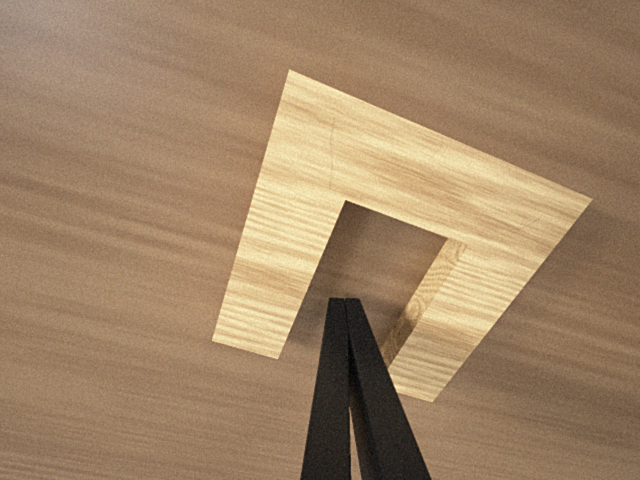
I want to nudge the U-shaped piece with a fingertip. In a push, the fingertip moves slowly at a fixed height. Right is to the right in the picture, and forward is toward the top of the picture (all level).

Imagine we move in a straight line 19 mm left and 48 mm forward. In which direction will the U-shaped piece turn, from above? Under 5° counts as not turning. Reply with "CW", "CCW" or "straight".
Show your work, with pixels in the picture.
The push goes from (342, 320) to (287, 197).
In the picture, it goes mostly up.
The center of mass is at (383, 254).
The push's line passes left of the center of mass.
Pushing up, left of the center of mass, turns it clockwise.
Answer: CW

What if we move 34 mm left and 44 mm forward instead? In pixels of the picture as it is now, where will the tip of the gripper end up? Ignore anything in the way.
(241, 210)

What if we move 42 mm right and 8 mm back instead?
(449, 337)

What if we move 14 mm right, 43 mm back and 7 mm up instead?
(374, 413)
